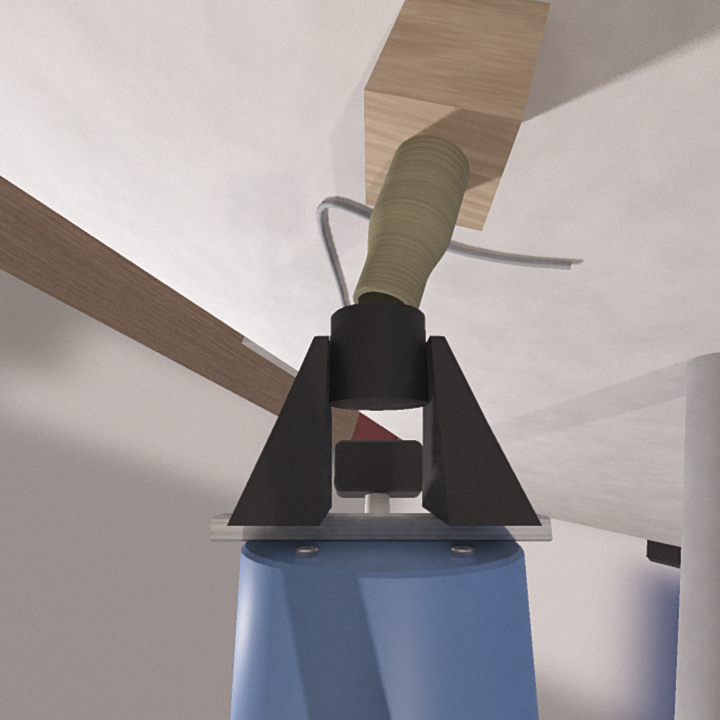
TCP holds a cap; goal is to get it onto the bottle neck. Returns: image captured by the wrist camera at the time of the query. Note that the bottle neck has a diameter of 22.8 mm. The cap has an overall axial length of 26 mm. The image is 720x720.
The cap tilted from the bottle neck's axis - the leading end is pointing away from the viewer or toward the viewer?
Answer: toward

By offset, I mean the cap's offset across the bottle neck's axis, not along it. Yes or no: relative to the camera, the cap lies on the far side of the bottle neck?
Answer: No

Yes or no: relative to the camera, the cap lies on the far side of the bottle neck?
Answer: No

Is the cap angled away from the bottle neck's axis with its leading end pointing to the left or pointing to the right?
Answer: left

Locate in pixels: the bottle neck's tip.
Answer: (383, 307)

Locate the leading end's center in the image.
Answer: (377, 318)

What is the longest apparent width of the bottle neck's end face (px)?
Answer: 64 px

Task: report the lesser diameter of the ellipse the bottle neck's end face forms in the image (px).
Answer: 32 px

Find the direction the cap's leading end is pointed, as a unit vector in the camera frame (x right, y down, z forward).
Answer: [0.00, -0.97, 0.24]

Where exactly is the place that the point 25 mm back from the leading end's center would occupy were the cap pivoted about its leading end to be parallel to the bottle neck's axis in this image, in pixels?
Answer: (352, 393)

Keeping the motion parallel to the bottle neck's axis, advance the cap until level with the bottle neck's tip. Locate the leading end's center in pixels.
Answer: (387, 290)
